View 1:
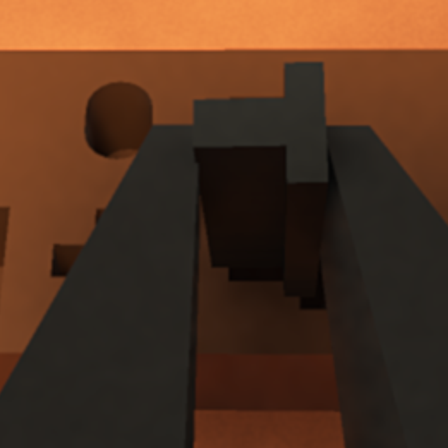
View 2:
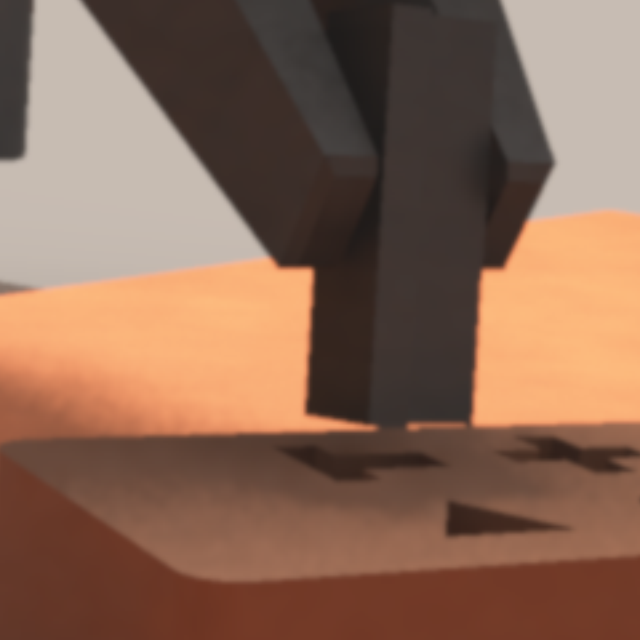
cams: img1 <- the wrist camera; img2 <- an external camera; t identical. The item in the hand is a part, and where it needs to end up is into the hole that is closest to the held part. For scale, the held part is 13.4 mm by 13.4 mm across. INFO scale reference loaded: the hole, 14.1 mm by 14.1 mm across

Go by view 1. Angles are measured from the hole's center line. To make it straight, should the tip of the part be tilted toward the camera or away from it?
The tip should be tilted 8° toward the camera.
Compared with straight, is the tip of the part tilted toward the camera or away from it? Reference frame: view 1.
The tip is tilted 8° away from the camera.
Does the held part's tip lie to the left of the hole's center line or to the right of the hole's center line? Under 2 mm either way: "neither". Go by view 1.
Left
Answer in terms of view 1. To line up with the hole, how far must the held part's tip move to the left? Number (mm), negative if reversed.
-2.6
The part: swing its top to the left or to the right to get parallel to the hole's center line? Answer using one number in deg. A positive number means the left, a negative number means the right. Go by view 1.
-2
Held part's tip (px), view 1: [262, 248]
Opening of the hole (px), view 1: [280, 261]
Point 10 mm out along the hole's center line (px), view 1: [284, 226]
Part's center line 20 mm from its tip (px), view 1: [260, 191]
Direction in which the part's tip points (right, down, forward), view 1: [0.07, 0.38, 0.92]
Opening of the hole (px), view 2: [371, 461]
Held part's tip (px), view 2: [398, 422]
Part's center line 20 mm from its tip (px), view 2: [410, 213]
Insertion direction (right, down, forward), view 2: [-0.11, 0.98, 0.17]
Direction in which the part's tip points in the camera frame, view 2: [-0.06, 1.00, 0.03]
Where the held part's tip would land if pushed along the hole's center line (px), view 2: [395, 460]
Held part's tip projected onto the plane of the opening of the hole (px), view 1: [261, 260]
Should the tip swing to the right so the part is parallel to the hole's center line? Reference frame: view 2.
No
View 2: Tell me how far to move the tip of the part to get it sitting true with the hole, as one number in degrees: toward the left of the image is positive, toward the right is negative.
2°
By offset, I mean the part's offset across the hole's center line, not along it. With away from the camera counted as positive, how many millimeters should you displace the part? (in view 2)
-1.2 mm
